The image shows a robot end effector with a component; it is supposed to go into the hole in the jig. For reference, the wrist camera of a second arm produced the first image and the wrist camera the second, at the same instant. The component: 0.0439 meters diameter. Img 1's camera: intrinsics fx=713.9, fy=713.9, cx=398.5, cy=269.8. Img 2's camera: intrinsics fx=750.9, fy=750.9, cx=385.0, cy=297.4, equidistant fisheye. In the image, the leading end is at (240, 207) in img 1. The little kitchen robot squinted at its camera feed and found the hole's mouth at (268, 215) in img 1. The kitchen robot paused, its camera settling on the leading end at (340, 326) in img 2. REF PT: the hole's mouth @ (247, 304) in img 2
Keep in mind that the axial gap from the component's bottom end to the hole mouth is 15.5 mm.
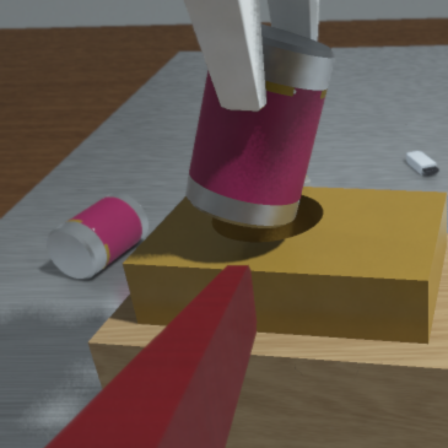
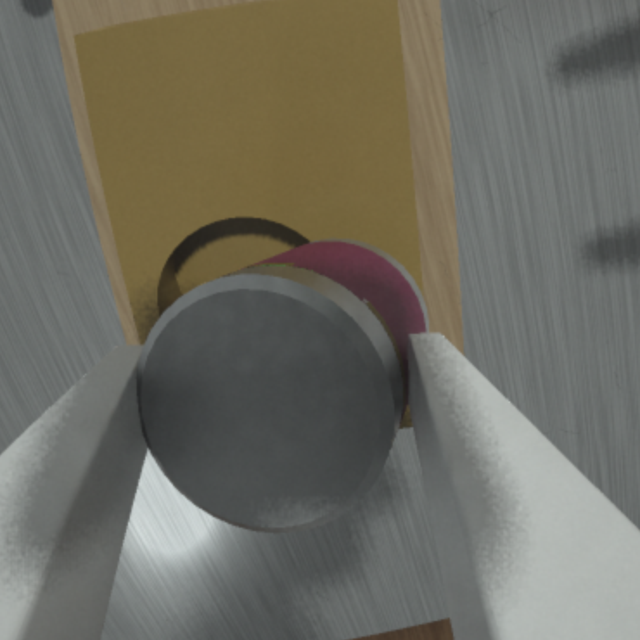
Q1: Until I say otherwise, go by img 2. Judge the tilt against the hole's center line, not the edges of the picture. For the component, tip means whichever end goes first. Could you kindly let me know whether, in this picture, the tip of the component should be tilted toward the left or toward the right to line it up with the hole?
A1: The tip should be tilted toward the left.
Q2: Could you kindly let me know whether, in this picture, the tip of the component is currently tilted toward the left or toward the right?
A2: The tip is tilted toward the right.
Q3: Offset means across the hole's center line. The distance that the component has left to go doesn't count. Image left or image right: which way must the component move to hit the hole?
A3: Image left
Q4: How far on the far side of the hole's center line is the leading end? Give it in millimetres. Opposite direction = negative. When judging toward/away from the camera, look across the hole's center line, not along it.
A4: -3
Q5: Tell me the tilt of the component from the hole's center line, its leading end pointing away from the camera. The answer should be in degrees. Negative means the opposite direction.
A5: 14
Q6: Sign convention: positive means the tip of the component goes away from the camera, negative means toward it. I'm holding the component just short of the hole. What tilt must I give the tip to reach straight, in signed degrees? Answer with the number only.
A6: -14
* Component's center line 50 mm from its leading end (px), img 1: (267, 85)
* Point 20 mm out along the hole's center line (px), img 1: (262, 173)
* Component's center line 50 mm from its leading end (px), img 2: (286, 382)
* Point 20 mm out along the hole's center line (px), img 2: (240, 340)
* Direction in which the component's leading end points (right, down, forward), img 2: [0.14, -0.16, 0.98]
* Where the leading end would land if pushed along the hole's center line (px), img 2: (338, 300)
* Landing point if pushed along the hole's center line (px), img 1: (246, 241)
